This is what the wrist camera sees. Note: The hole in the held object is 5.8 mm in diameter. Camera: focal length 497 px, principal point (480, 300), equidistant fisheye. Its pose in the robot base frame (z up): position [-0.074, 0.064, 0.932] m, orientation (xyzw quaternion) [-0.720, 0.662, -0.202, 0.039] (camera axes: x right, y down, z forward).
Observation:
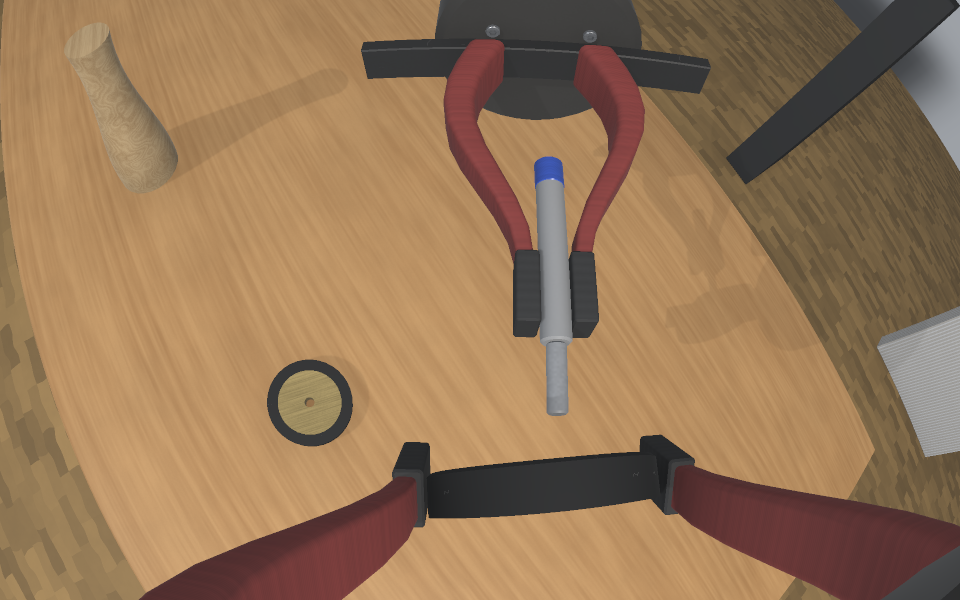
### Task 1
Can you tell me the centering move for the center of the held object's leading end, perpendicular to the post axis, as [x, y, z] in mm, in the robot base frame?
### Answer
[-0.1, -4.9, -2.1]

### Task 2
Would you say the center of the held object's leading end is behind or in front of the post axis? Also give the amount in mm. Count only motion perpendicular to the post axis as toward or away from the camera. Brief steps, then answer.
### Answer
Leading end at (541, 468), post at (557, 414)
Gap along the axis ≈ 12.9 mm
Pushed straight on, it lands at (541, 411)
Its miss has a component of 2.9 px toward the viewer
Scale that way ≈ 0.76 px/mm
Offset = 2.9 / 0.76 = 3.8 mm
Final answer: In front, 3.8 mm

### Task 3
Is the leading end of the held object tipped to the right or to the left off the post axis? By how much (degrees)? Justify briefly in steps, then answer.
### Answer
Leading end at (541, 468)
10 mm back along its center line: (544, 512)
If it were straight, that would be at (540, 512)
The difference has a component of 4.0 px to the right
At about 4.58 px/mm, that's 4.0 / 4.58 = 0.9 mm
Its rear end leans asin(0.9 / 10) = 5° that way, so its leading end points to the left
Final answer: Left, 5 deg

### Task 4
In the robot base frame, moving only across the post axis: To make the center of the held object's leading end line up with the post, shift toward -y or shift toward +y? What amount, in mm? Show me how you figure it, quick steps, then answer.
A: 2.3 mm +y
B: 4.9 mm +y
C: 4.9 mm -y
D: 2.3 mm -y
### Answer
Move to the right ≈ 3.8 mm, along [0.02, -0.93, 0.37]
Move away from the viewer ≈ 3.8 mm, along [-0.05, -0.37, -0.93]
y: 3.8 × -0.93 + 3.8 × -0.37 = -4.9 mm
Final answer: C

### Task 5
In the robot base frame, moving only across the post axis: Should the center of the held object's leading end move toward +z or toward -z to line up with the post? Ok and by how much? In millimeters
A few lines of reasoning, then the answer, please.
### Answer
Move to the right ≈ 3.8 mm, along [0.02, -0.93, 0.37]
Move away from the viewer ≈ 3.8 mm, along [-0.05, -0.37, -0.93]
z: 3.8 × 0.37 + 3.8 × -0.93 = -2.1 mm
Final answer: -z, 2.1 mm

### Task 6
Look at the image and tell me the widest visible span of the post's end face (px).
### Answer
18 px

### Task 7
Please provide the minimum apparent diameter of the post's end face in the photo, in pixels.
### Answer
3 px

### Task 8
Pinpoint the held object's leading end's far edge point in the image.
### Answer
(542, 474)

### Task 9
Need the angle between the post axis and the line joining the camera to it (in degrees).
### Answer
80 deg

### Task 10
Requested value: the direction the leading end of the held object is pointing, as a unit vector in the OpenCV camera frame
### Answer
[-0.06, -0.91, 0.40]

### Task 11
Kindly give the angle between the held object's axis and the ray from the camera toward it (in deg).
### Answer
86 deg
